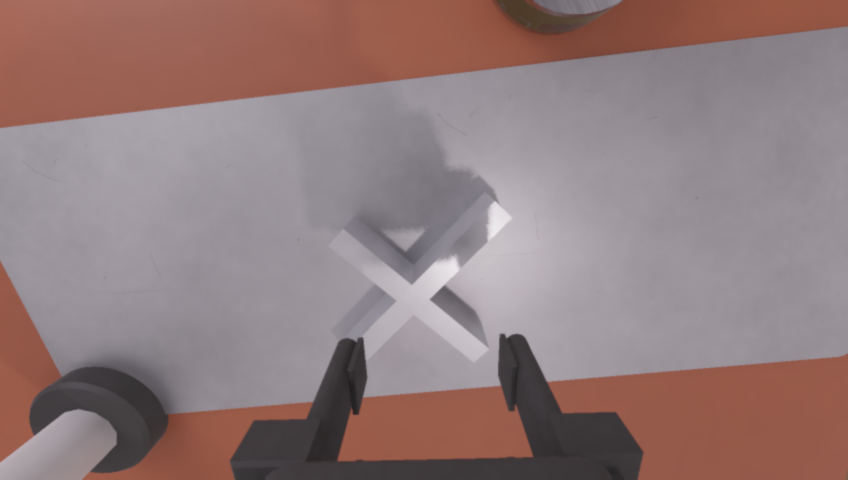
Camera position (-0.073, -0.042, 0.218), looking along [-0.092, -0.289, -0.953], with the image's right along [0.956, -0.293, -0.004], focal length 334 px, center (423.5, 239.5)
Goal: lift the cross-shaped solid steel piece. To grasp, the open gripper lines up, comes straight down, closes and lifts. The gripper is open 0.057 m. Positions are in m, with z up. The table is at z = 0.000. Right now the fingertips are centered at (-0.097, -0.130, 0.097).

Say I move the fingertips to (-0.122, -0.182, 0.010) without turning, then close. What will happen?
A finger hits the cross-shaped solid steel piece on the way in.

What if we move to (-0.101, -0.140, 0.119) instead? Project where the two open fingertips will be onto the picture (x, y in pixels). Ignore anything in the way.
(354, 418) and (506, 414)

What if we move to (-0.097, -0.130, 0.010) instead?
(387, 275) and (471, 273)

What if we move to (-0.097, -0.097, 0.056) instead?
(356, 255) and (467, 252)

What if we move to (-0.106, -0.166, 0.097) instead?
(372, 424) and (495, 421)
